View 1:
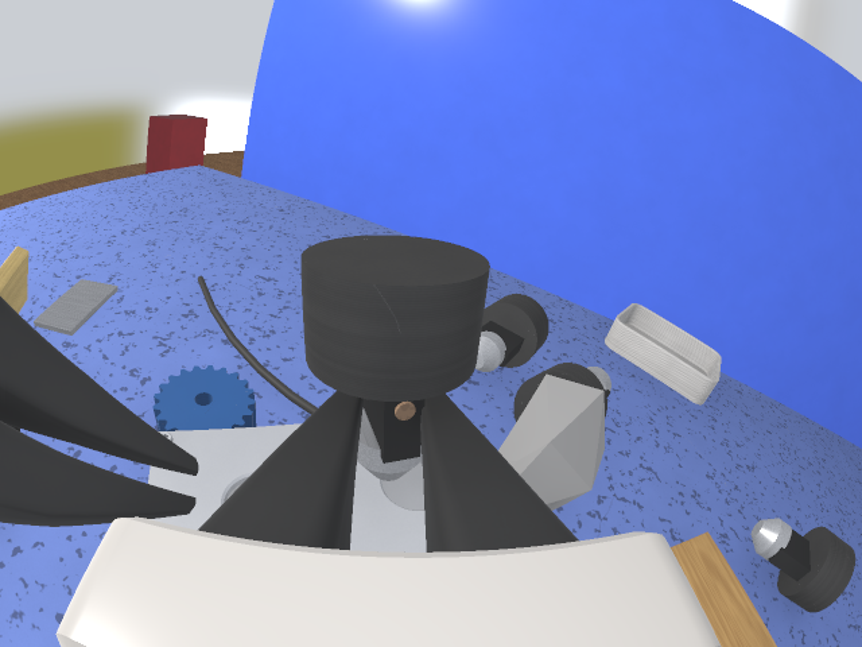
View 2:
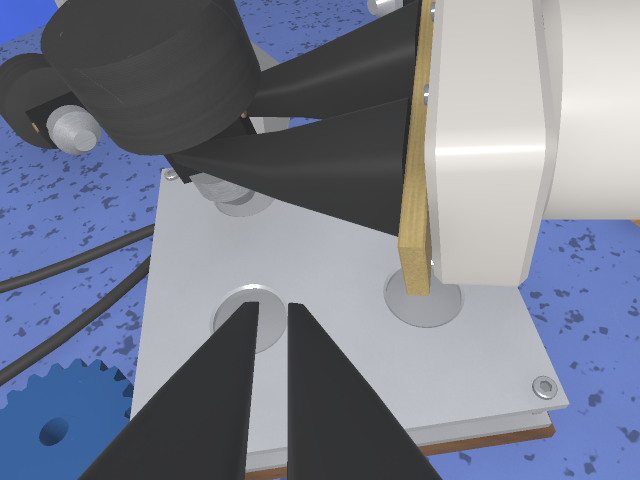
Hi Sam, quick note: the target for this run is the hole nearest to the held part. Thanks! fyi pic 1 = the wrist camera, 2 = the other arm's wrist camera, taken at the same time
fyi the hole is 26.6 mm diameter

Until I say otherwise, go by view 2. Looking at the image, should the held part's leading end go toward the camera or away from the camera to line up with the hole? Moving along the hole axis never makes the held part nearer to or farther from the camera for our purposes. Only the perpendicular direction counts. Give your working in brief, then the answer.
View 2: tip at (240, 193), hole at (245, 192)
View 1: tip at (388, 469), hole at (414, 481)
Let g be the gap along the axis, d the offset away from view 2's camera, and s the offset to the right in view 2
s ≈ -1.9 mm
In view 2 it looks 0.2 mm out along the axis: 0.72 g + 0.7 d = 0.2
In view 1 it looks -10.8 mm across the axis (right is positive): 0.75 d + 0.66 s = -10.8
Solving: g = 12.7 mm, d = -12.7 mm
Final answer: away

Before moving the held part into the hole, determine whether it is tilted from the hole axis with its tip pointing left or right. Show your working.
Tip at (240, 193)
50 mm back along its center line: (182, 94)
If it were straight, that would be at (206, 84)
The difference has a component of 25.2 px left
At about 3.19 px/mm, that's 25.2 / 3.19 = 7.9 mm
Its back end leans asin(7.9 / 50) = 9° that way, so its tip points right
Final answer: right
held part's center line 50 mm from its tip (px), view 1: (391, 351)
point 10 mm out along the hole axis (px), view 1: (418, 466)
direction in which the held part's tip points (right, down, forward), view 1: [-0.08, 0.91, 0.41]
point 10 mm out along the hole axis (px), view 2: (240, 175)
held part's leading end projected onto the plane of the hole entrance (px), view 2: (247, 213)
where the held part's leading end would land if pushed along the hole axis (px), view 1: (384, 488)

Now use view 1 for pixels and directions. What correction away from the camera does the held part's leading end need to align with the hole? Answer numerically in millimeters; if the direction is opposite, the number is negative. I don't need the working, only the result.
6.5

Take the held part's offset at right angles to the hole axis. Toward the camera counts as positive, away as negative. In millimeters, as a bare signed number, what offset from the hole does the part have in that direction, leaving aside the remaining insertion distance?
6.5
